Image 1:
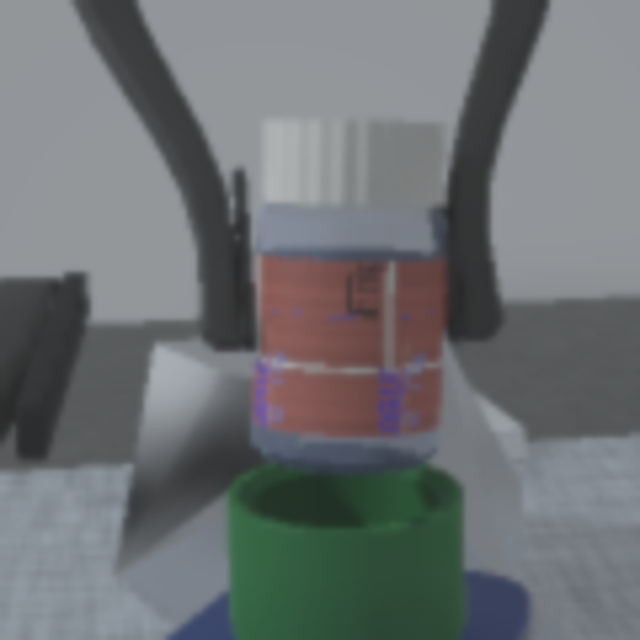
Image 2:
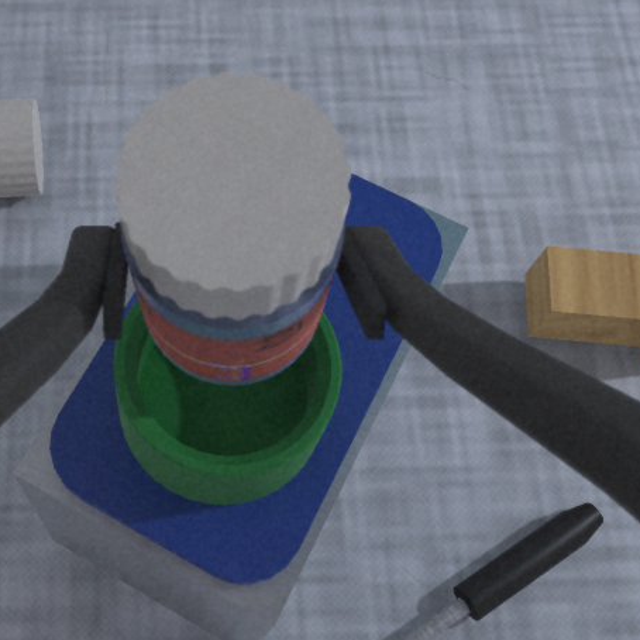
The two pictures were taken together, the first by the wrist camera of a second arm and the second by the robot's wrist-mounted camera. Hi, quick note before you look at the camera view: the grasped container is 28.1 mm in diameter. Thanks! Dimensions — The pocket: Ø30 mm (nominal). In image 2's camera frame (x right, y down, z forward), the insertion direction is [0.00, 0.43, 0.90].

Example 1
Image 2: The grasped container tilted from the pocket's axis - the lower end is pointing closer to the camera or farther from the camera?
Farther
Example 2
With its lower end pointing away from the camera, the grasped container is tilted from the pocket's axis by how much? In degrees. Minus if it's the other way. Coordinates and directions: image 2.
7.1
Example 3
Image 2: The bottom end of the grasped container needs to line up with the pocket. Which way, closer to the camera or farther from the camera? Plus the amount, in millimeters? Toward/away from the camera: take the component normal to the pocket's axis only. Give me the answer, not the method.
7.6 mm closer
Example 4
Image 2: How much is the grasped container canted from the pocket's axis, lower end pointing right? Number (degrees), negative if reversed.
2.3
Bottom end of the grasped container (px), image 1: (345, 457)
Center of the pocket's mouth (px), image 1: (344, 489)
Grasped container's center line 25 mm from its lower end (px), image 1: (350, 293)
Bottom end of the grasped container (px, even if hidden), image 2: (231, 300)
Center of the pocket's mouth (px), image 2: (227, 362)
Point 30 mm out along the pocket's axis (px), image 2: (239, 290)
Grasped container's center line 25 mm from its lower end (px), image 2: (231, 250)
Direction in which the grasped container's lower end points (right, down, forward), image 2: [0.06, 0.32, 0.95]
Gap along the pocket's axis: 7.8 mm
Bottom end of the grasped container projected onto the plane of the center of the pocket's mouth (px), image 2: (228, 318)
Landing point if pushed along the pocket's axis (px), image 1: (347, 506)
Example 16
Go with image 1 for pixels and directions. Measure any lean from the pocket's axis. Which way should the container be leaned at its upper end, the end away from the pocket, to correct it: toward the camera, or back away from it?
Toward the camera
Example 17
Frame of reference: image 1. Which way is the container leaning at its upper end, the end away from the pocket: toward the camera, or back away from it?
Back away from it
